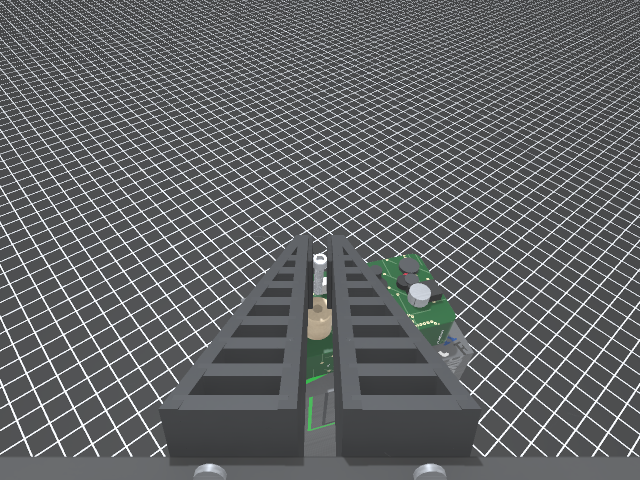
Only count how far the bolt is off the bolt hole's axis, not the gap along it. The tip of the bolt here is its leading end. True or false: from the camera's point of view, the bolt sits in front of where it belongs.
False
